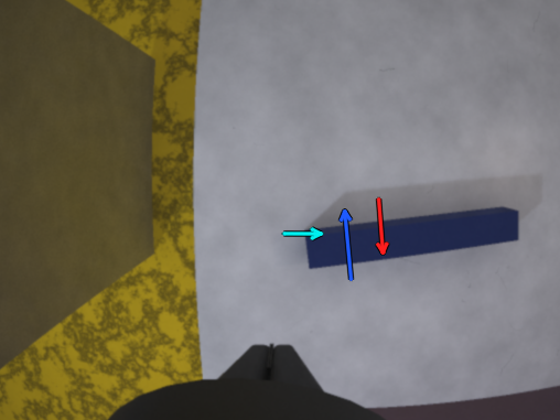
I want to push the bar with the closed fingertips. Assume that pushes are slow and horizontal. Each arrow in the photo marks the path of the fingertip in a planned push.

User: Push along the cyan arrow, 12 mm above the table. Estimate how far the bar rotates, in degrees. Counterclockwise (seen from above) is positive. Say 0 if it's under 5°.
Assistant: 0
